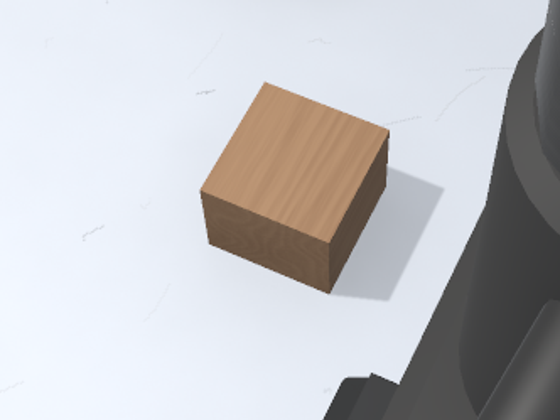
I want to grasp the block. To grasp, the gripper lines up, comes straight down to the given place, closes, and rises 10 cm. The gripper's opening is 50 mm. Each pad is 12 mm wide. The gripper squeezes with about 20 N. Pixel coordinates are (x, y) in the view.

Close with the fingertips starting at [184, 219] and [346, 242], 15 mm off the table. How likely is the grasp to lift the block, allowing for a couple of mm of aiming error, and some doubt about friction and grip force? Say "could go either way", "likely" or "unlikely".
could go either way
